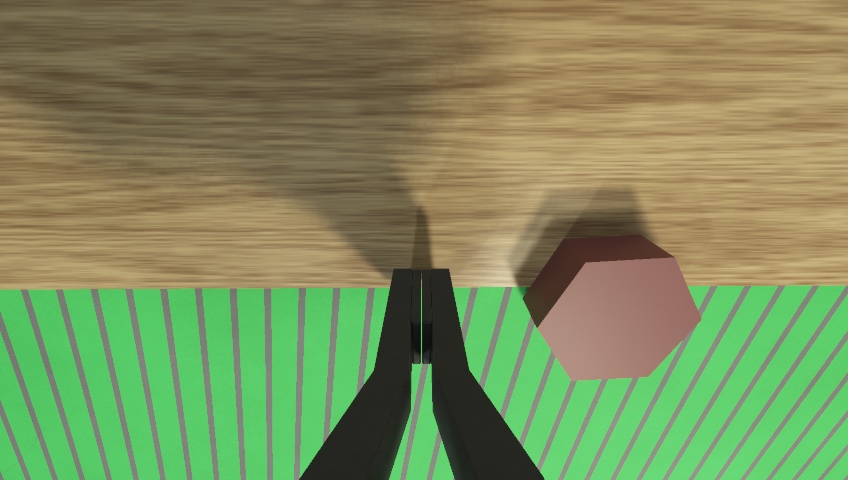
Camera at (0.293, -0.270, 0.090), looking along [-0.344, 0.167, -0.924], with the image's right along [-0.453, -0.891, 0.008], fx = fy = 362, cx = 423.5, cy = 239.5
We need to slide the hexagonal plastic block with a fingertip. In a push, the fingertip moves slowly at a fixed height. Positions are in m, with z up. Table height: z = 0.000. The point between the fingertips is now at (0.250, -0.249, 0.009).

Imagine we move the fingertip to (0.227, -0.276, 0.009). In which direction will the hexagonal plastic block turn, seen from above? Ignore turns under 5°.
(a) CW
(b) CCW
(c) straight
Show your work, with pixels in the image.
The push goes from (421, 290) to (551, 318).
In the image, it goes mostly right.
The center of mass is at (605, 308). Projected to the push's height, it's at (608, 311).
The push's line passes below the center of mass.
Pushing right, below the center of mass, turns it counterclockwise.
Answer: b
